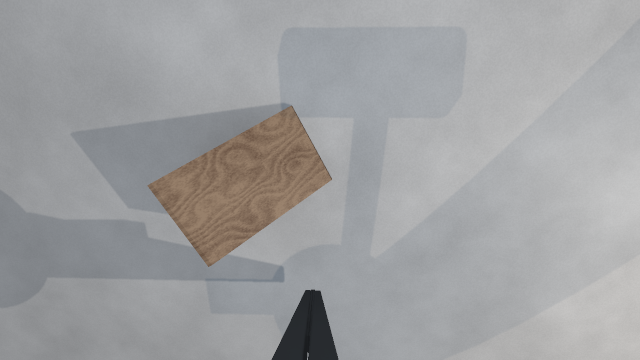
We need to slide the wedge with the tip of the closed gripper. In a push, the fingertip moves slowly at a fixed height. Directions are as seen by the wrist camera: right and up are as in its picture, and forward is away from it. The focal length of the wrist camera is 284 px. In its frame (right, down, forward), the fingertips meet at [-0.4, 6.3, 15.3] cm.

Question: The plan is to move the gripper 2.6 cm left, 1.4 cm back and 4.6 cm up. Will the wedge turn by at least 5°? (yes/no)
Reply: no
